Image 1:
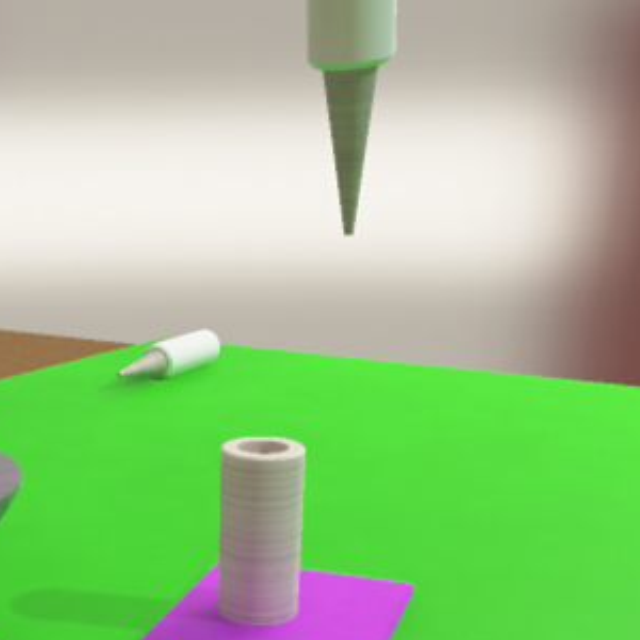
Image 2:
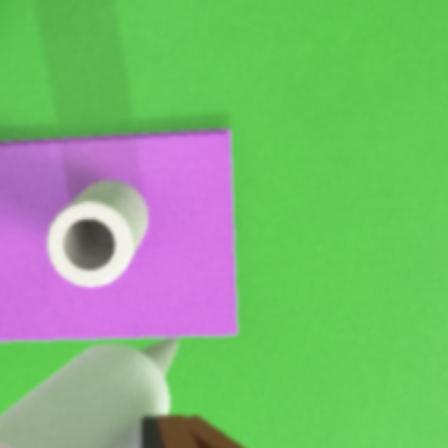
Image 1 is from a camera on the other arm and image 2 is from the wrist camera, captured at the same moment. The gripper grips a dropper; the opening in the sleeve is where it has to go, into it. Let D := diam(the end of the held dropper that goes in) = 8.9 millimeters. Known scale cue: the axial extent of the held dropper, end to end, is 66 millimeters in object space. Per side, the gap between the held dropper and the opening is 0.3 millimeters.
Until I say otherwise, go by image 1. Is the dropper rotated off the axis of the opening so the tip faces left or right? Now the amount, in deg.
Right, 3°
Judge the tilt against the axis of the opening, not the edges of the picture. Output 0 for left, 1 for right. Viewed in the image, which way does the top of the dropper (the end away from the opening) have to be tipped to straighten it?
1
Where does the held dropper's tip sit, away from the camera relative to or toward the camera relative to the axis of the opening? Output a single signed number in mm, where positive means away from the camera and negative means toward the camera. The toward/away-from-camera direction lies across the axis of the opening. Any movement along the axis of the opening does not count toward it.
13.5
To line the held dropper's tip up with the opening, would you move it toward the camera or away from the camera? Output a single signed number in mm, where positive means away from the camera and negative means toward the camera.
-13.5
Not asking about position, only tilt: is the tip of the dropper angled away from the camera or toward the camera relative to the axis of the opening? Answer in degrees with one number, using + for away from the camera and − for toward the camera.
10
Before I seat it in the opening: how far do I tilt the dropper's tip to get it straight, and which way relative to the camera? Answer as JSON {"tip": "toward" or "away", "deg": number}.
{"tip": "toward", "deg": 10}
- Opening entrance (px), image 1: (262, 446)
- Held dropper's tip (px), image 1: (348, 234)
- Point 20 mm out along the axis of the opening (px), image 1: (266, 330)
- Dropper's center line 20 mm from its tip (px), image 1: (349, 106)
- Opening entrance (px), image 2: (89, 244)
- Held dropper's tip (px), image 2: (172, 343)
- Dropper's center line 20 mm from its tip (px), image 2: (132, 381)
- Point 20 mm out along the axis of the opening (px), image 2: (71, 266)
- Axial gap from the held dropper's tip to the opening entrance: 34.0 mm
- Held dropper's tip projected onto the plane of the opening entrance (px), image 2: (186, 293)
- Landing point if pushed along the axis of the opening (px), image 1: (336, 429)
